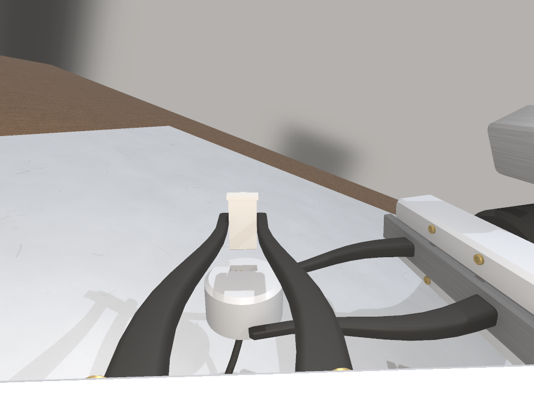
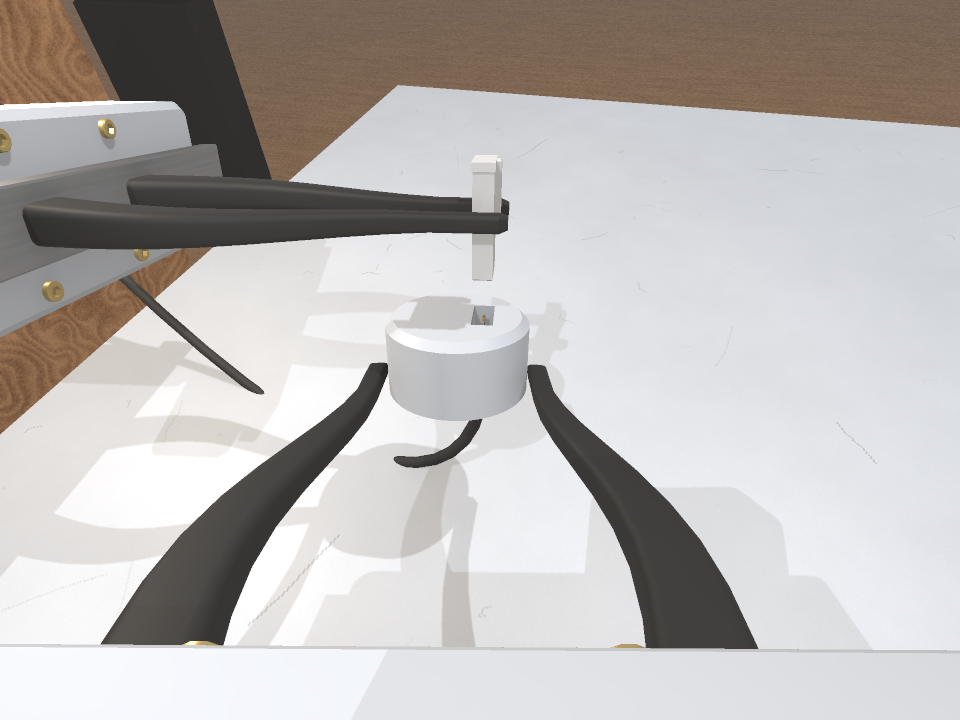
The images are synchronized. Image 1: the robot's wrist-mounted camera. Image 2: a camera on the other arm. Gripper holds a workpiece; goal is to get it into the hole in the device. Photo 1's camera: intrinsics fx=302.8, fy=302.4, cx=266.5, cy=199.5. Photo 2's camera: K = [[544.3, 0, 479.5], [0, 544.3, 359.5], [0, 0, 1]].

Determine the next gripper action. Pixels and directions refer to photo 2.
It's lined up and straight, so push it straight in.
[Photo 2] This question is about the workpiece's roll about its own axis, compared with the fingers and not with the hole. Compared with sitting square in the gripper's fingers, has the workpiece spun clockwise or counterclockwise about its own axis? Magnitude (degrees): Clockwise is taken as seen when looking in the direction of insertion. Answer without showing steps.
0 degrees
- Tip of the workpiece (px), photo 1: [243, 247]
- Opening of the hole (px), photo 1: [243, 268]
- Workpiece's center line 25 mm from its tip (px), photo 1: [242, 199]
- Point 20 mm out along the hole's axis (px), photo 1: [243, 231]
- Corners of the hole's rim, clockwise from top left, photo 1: [230, 265], [257, 264], [257, 270], [229, 271]
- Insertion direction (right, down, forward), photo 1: [-0.01, 0.95, 0.32]
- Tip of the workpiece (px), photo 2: [483, 272]
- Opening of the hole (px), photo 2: [483, 315]
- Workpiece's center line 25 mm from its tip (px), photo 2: [485, 169]
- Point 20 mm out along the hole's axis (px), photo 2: [484, 239]
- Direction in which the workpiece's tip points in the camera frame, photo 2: [-0.01, 0.89, 0.45]
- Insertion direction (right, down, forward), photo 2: [-0.01, 0.89, 0.45]
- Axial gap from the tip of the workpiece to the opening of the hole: 11.6 mm
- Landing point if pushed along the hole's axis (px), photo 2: [483, 315]
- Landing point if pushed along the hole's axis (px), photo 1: [243, 268]
